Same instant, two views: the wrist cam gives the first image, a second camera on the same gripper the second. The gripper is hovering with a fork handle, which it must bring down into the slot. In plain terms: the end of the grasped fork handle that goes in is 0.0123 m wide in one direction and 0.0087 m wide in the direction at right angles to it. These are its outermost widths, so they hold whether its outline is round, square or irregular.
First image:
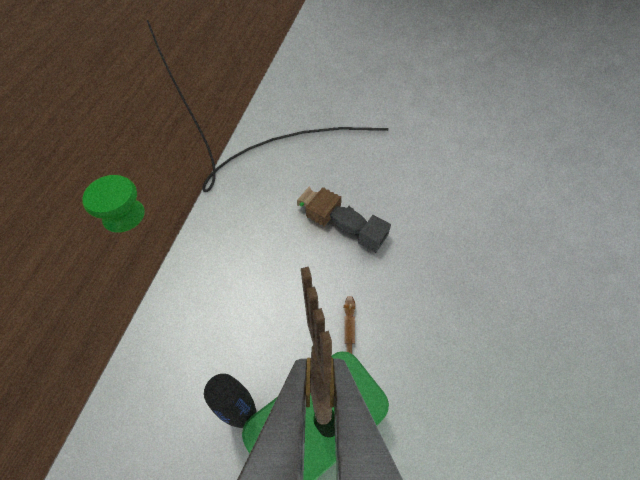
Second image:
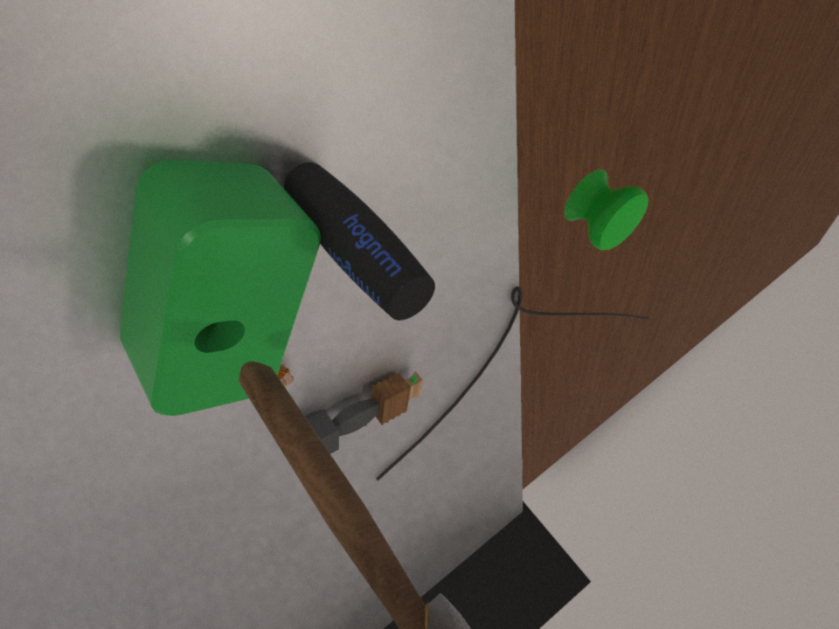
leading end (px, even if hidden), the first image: (322, 413)
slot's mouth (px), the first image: (326, 421)
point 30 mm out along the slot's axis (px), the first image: (327, 413)
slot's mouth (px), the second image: (220, 336)
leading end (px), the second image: (250, 367)
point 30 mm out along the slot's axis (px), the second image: (258, 399)
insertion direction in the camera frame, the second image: [-0.58, -0.63, 0.51]
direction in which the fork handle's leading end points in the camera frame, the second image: [-0.59, -0.62, 0.52]
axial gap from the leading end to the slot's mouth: 17.2 mm
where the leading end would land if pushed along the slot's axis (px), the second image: (229, 333)
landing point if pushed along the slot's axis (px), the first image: (322, 418)
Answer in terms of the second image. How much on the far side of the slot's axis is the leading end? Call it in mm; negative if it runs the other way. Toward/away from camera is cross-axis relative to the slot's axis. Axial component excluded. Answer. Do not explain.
0.7
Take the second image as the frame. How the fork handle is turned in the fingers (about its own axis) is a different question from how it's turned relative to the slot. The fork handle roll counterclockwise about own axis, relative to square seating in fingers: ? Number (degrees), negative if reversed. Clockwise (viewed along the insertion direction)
16
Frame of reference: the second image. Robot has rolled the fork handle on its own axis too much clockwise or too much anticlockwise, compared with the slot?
clockwise
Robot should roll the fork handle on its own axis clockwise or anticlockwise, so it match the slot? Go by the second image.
anticlockwise
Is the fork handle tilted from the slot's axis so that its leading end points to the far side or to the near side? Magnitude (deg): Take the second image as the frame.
far side, 1°
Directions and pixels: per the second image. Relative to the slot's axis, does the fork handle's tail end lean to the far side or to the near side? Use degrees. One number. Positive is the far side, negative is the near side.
-1
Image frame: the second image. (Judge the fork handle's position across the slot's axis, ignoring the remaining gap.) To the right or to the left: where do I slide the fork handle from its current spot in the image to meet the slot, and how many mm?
To the left, 3.1 mm
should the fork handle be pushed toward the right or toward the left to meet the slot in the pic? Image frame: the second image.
toward the left
